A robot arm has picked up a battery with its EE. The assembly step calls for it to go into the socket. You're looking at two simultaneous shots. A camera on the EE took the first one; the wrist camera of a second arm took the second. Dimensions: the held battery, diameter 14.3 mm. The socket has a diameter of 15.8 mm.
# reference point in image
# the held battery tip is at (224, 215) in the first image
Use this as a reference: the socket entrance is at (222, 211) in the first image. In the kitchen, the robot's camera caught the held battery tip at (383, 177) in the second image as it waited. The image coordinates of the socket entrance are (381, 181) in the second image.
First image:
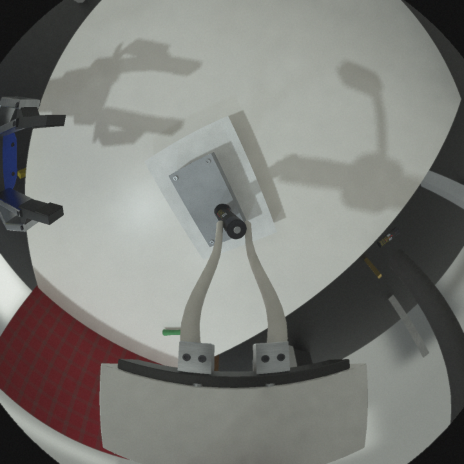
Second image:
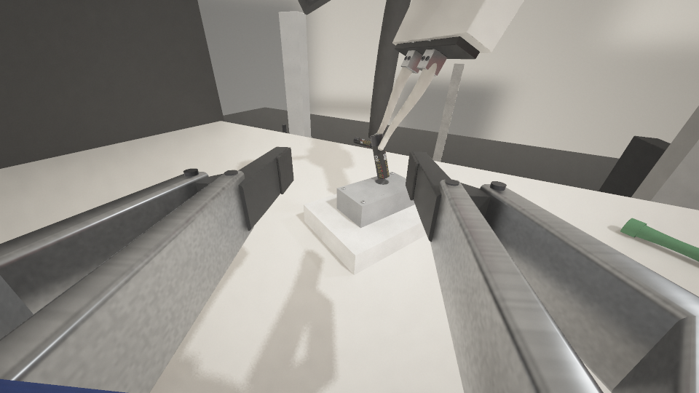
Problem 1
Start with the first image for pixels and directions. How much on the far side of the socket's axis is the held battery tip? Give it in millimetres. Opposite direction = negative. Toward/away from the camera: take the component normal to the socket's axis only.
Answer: 2
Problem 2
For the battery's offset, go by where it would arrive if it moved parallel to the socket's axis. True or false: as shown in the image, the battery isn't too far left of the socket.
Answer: True
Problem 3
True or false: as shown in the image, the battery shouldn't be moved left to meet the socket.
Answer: False
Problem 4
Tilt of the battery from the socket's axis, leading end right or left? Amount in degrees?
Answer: left, 11°
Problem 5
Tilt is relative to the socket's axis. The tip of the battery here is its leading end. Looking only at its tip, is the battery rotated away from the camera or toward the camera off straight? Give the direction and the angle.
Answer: Away from the camera, 14°
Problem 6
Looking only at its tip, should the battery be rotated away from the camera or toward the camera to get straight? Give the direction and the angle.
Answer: Toward the camera, 14°
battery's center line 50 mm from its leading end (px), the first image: (236, 229)
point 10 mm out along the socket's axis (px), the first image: (222, 215)
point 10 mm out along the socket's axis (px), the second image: (382, 173)
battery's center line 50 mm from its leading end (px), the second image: (376, 134)
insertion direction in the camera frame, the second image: [-0.04, 0.86, 0.50]
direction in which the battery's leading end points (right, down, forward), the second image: [0.20, 0.92, 0.33]
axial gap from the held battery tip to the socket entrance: 5 mm
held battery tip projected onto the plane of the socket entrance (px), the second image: (383, 180)
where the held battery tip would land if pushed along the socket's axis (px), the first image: (224, 213)
